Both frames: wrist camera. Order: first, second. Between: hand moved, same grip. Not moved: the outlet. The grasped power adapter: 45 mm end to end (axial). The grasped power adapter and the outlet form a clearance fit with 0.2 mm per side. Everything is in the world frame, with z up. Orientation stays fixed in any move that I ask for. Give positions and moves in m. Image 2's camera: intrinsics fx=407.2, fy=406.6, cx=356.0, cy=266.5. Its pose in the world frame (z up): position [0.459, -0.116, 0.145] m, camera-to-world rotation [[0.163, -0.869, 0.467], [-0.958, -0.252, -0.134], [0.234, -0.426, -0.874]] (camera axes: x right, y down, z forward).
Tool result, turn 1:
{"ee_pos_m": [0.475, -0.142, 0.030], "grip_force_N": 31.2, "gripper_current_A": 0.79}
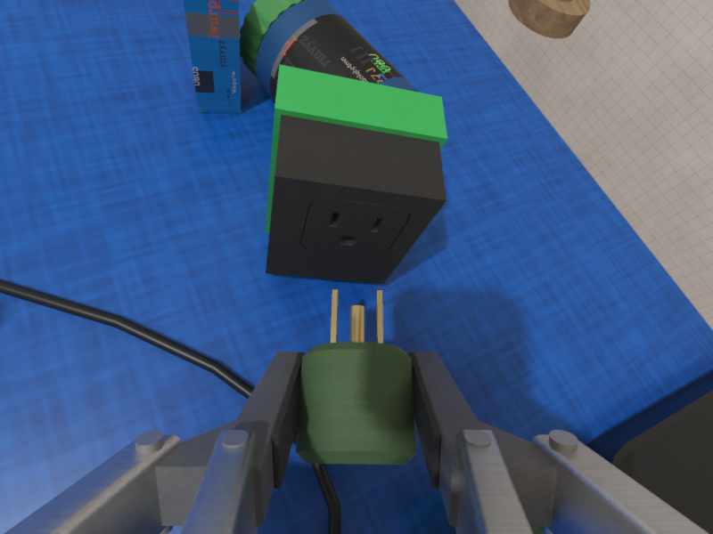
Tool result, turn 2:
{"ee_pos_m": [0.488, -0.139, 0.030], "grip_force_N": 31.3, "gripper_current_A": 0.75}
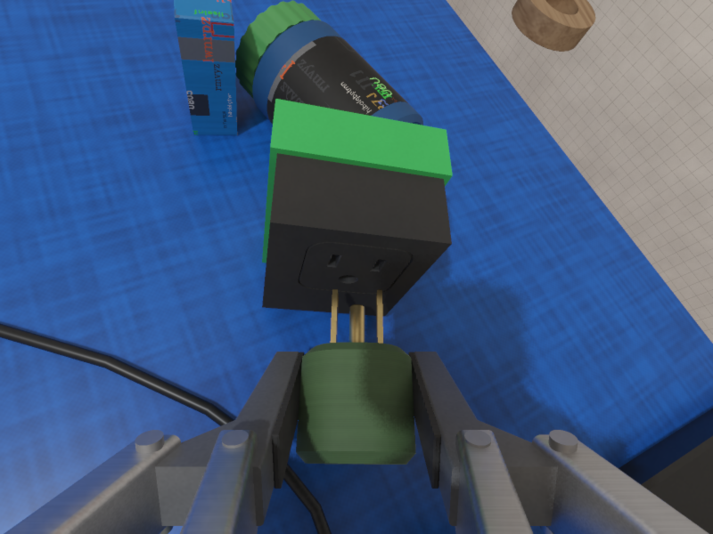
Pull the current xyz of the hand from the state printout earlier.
[0.488, -0.139, 0.030]

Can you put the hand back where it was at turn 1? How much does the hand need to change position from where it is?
[-0.013, -0.003, 0.000]
